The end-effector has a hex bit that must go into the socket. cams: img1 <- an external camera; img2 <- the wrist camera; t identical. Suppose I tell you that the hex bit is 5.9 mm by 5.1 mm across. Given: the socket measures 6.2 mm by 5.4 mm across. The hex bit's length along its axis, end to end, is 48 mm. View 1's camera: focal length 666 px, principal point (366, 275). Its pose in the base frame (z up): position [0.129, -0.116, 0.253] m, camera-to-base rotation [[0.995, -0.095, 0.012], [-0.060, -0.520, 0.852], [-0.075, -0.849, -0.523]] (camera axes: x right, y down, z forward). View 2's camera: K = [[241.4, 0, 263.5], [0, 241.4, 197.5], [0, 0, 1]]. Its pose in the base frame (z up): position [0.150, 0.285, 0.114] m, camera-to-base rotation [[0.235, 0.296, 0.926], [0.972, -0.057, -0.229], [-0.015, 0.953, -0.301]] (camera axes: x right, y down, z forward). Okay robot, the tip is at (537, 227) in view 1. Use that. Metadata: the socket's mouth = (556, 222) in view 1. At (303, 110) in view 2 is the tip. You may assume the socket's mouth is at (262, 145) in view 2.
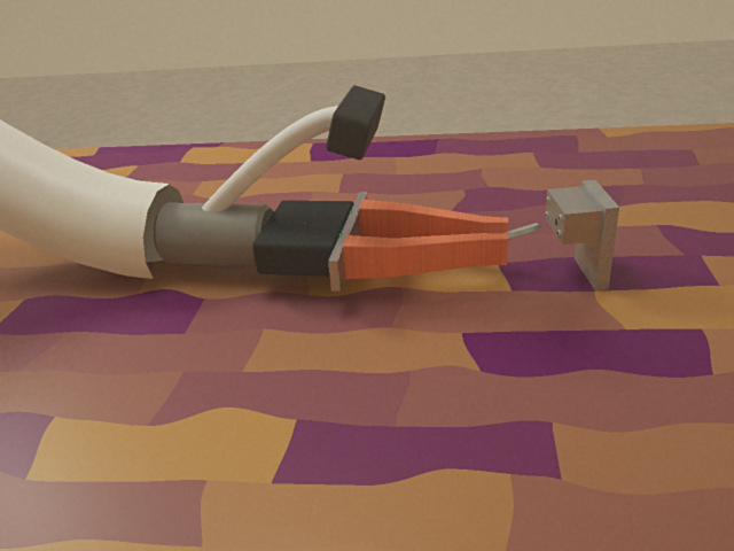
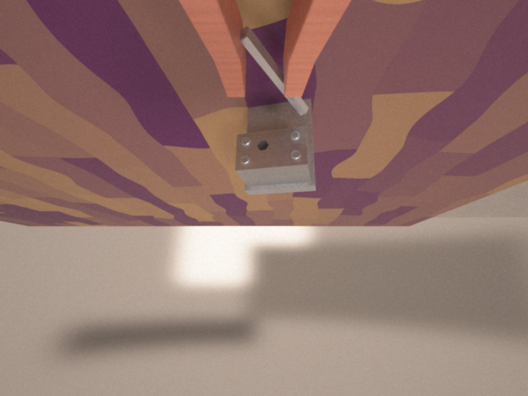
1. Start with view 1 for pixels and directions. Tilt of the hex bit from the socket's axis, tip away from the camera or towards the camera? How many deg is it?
18° away
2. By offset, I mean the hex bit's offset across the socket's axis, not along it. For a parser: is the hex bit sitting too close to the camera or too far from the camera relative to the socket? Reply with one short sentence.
It is too far from the camera.
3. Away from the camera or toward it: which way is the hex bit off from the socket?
away
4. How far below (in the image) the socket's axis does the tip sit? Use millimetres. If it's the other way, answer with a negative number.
2.0
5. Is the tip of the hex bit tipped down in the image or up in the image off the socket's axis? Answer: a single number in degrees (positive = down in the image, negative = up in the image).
-10
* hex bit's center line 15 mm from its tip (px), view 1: (519, 232)
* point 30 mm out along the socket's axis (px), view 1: (509, 226)
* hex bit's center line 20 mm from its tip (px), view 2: (283, 84)
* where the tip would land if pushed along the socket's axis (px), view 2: (304, 116)
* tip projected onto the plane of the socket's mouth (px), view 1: (545, 226)
